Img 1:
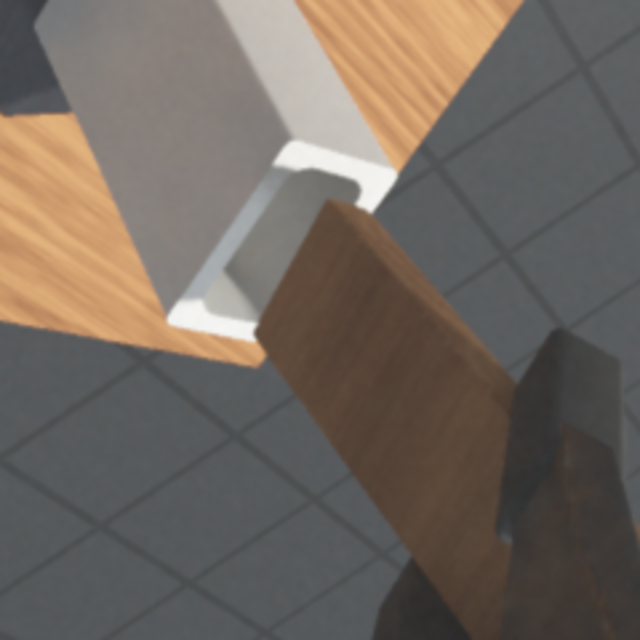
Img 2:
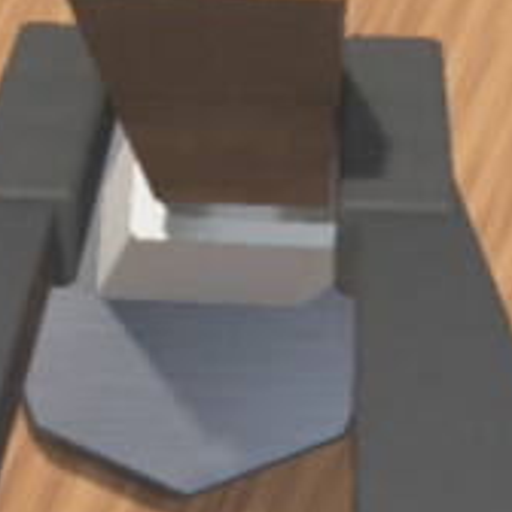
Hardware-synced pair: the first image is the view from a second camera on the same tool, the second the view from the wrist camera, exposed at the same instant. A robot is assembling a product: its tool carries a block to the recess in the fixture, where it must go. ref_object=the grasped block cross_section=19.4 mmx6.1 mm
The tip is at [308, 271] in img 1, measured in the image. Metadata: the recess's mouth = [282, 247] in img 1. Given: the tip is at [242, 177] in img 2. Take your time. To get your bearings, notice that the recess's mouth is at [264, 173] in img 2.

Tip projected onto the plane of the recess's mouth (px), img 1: [282, 222]
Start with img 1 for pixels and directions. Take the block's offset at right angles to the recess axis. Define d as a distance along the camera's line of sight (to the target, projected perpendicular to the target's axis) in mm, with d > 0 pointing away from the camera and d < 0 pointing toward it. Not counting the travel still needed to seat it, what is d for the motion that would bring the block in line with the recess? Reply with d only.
3.9
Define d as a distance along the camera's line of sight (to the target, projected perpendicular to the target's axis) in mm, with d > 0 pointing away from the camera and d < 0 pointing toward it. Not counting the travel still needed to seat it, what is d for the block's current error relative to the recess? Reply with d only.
-3.9
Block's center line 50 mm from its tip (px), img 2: [226, 76]
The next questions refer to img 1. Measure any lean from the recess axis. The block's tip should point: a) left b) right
b
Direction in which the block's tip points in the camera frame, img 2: [-0.08, 0.28, 0.96]
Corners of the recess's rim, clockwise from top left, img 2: [161, 120], [370, 133], [367, 226], [155, 215]
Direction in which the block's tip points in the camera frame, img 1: [-0.56, -0.58, 0.59]
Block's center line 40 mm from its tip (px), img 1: [476, 484]
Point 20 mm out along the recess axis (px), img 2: [291, 141]
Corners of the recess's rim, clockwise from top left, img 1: [297, 161], [371, 183], [268, 327], [193, 311]
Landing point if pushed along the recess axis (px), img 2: [232, 190]
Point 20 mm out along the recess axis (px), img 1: [342, 363]
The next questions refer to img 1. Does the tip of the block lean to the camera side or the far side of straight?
It leans to the far side, by 6°.
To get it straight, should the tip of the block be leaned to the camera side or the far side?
Lean it 6° to the camera side.
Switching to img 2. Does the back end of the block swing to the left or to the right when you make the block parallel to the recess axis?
Right
